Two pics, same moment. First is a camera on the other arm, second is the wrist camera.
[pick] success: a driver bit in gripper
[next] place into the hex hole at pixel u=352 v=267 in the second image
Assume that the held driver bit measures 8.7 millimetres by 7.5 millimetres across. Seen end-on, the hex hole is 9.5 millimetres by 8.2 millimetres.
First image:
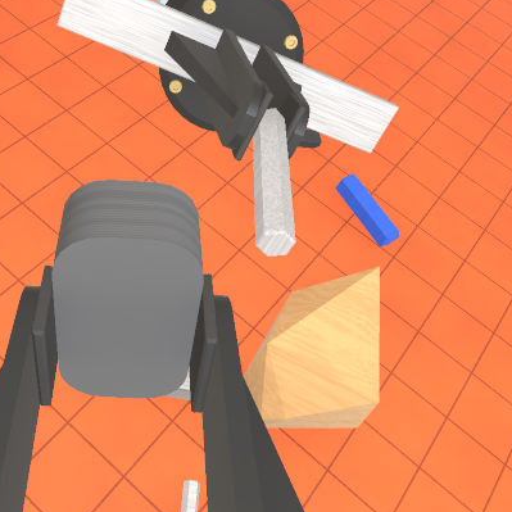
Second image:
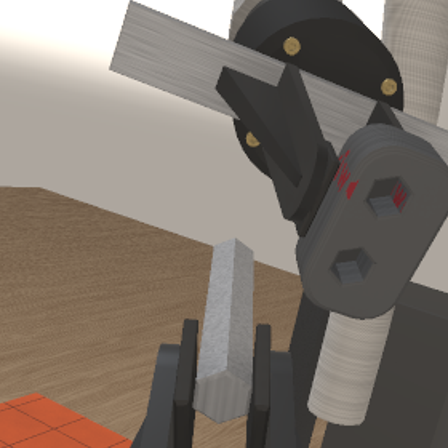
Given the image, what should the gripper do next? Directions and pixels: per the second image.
Swing the driver bit's tail end 2.3° right and 5.8° away from the camera, pivoting on its tip. Roll it 13.7° clockwise, as seen from its tail end. Move the driver bit 23 mm right and 18 mm away from the camera. Then slide it straight in.
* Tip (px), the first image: [275, 245]
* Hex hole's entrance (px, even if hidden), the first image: [140, 294]
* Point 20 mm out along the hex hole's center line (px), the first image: [142, 229]
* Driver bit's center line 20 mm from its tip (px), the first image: [272, 187]
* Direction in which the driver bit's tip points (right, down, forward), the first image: [-0.11, 0.73, -0.68]
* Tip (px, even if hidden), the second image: [232, 257]
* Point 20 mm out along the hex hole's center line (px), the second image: [369, 315]
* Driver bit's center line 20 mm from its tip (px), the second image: [229, 302]
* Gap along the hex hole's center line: 16 mm
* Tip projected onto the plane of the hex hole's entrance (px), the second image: [229, 222]
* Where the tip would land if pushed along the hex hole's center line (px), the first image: [287, 299]
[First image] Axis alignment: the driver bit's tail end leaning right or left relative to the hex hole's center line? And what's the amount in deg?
5.8° right
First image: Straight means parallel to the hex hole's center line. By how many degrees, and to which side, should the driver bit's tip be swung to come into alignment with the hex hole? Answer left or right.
5.8 degrees, right
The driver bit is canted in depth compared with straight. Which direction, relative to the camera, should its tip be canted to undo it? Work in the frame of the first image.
Toward the camera
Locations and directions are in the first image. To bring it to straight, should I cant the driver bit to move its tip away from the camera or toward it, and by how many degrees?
Tip toward the camera, 2.3°
